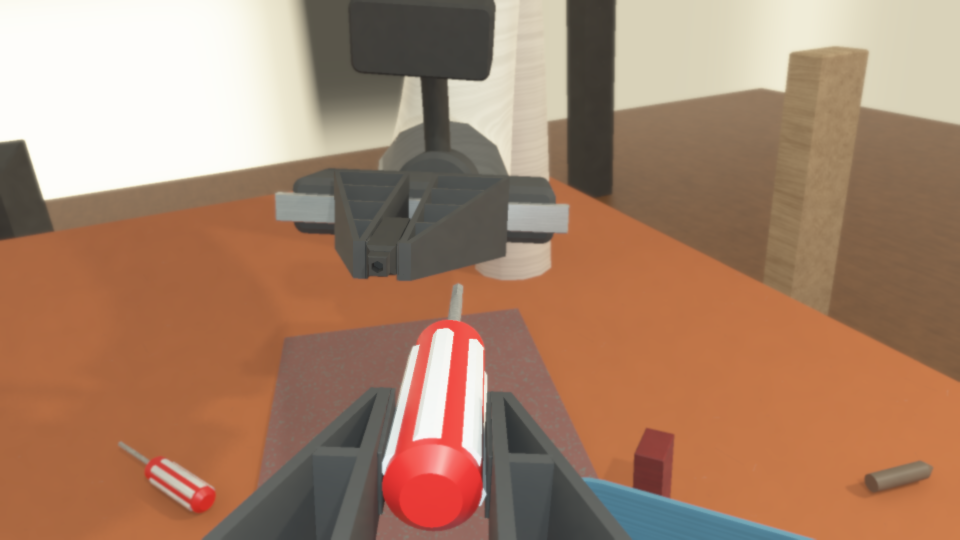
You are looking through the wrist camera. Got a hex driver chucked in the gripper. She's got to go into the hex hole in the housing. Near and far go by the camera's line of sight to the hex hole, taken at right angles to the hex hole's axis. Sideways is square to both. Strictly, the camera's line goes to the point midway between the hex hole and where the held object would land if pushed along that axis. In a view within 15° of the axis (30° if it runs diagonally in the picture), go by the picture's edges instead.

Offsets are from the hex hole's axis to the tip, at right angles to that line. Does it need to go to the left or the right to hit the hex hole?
left
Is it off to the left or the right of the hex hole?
right
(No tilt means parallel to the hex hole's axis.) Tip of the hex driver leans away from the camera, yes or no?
Yes
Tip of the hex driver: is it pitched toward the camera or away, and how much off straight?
Away, 3°
